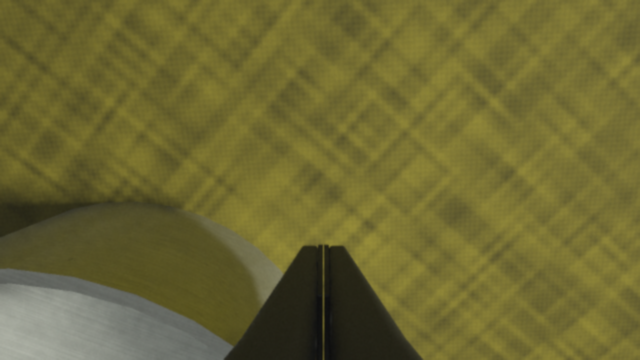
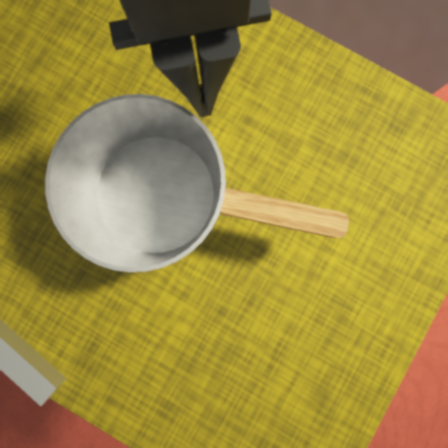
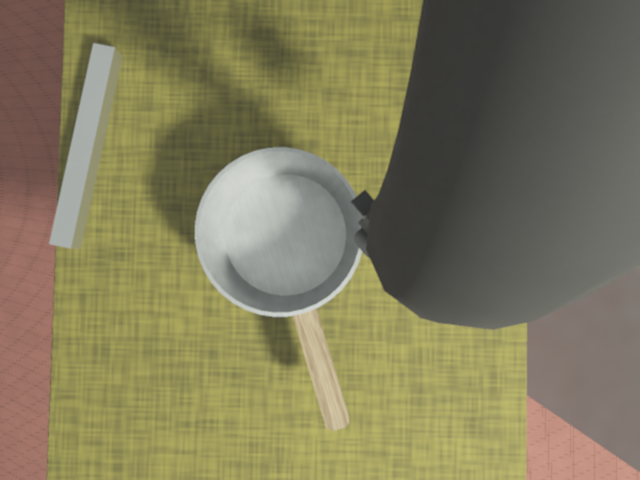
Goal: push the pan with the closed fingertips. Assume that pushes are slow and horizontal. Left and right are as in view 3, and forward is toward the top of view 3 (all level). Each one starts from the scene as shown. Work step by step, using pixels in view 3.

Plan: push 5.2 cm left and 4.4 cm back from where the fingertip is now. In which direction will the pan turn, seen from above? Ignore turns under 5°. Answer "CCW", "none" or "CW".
Center of mass: (285, 239)
Path: (379, 246) to (325, 292)
Looking along the push, its line passes 6.5 cm left of the center of mass.
Pushing on the left turns it clockwise.
Answer: CW

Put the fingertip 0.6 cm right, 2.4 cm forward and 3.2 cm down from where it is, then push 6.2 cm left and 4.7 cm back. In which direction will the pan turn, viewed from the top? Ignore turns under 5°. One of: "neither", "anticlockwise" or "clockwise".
Center of mass: (285, 239)
Path: (380, 223) to (320, 269)
Looking along the push, its line passes 4.5 cm left of the center of mass.
Pushing on the left turns it clockwise.
Answer: clockwise
